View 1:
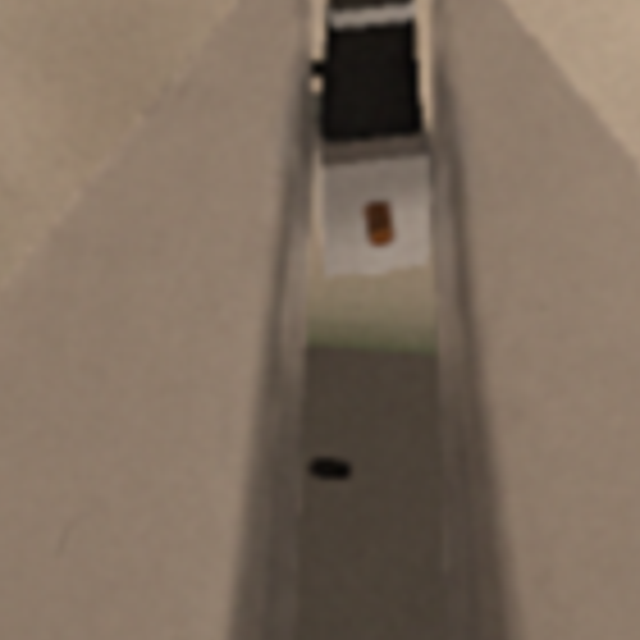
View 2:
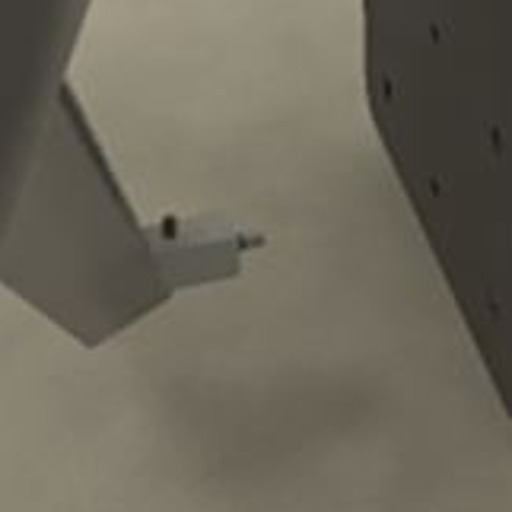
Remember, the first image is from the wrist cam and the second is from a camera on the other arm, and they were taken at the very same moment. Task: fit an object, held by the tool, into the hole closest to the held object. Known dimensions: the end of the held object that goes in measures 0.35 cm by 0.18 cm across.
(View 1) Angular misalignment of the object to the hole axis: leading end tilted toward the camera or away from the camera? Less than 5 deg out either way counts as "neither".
Away
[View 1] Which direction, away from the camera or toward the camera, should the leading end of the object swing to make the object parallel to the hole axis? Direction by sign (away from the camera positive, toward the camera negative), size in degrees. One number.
-7.8
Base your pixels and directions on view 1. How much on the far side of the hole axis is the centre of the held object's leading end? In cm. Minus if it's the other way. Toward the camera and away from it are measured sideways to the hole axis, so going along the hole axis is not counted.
0.28
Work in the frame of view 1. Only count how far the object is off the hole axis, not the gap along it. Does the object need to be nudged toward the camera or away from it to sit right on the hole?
Toward it
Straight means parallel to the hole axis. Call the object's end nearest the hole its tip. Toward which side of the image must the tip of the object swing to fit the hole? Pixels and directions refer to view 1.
Left
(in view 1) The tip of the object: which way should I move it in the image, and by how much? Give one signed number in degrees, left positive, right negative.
6.9°
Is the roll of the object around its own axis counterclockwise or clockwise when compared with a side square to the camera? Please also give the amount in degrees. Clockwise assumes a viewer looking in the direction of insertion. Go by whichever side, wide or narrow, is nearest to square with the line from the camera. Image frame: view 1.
Hard to tell from this view: probably between 3.0 deg clockwise and 29.0 deg counterclockwise. I'd look again from closer, or from another side.
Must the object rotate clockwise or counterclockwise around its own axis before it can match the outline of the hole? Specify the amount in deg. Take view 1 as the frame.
Can't tell exactly from this view: somewhere between 12.0 deg clockwise and 20.0 deg counterclockwise. I'd look again from closer, or from another side.
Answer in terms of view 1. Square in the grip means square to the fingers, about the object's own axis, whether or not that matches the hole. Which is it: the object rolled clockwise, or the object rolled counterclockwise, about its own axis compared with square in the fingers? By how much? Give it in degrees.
Can't tell exactly from this view: somewhere between 5.0 deg clockwise and 28.0 deg counterclockwise. A closer look or another angle would help.
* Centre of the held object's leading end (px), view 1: (371, 265)
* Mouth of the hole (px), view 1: (329, 468)
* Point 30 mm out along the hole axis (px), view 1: (379, 272)
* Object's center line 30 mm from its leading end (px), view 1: (370, 41)
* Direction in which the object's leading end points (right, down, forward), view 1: [0.00, 0.58, 0.81]
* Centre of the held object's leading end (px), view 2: (261, 237)
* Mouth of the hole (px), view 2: (435, 188)
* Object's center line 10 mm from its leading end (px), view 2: (196, 250)
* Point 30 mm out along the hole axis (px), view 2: (239, 224)
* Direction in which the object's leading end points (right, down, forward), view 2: [0.89, -0.11, 0.43]
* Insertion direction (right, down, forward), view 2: [0.95, -0.14, 0.27]
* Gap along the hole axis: 2.70 cm
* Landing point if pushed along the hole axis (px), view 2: (435, 204)
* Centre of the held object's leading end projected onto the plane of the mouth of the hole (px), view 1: (327, 441)
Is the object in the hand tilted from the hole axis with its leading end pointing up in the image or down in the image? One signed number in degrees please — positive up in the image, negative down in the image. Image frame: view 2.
0.5
